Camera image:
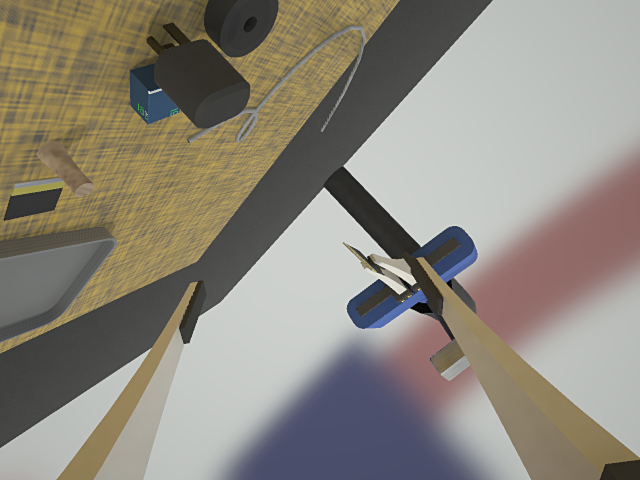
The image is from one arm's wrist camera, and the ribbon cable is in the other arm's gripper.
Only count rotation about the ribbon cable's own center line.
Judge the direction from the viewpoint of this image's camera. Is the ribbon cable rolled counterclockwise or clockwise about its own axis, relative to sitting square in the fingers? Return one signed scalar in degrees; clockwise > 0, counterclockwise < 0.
-11
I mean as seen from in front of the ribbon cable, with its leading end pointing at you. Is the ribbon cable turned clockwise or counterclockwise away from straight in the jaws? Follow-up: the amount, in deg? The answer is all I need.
counterclockwise, 11°
